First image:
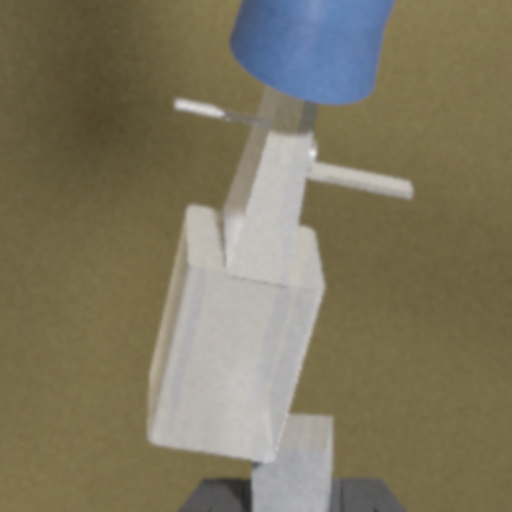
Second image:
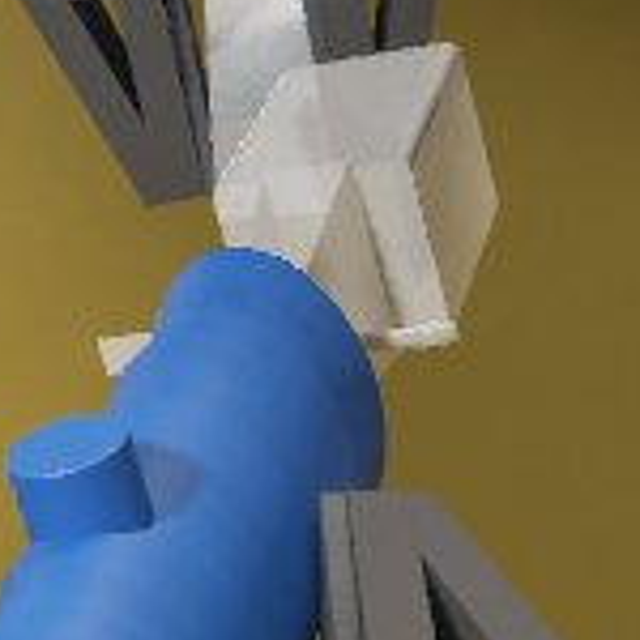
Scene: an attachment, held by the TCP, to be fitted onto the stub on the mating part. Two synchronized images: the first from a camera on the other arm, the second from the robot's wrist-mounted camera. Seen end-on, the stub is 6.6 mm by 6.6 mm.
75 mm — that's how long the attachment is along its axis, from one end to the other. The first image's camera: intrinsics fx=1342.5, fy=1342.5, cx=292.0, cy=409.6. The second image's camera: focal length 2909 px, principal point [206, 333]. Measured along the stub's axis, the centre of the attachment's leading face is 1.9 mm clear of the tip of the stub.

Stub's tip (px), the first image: [293, 431]
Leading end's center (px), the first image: [209, 419]
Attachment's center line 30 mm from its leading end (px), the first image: [289, 106]
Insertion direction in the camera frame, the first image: [0.00, 0.88, 0.47]
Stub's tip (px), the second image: [269, 167]
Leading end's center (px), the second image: [389, 141]
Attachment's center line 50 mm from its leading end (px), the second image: [191, 570]
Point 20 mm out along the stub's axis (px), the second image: [282, 329]
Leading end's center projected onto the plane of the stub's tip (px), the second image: [387, 127]
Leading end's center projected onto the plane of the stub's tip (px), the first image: [210, 437]

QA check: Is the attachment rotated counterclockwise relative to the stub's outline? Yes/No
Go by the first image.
Yes

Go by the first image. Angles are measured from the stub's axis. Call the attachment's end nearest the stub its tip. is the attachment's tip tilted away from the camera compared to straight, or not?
yes

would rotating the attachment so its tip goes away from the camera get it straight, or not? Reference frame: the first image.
no

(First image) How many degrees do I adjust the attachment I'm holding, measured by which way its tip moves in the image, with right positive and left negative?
14°

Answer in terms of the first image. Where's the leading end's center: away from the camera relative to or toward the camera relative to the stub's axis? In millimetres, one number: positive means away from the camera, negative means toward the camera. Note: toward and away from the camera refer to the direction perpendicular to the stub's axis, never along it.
-1.0
